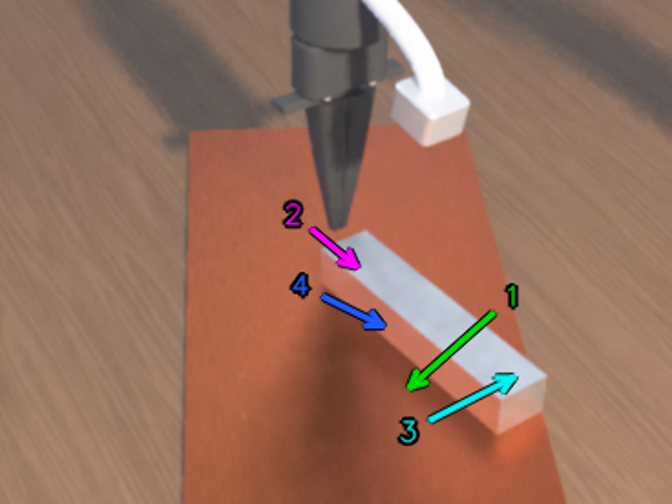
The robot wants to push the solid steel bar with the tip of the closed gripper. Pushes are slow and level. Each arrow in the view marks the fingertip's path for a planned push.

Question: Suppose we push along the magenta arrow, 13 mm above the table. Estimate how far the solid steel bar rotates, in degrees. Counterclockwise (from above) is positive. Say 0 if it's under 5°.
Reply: 0
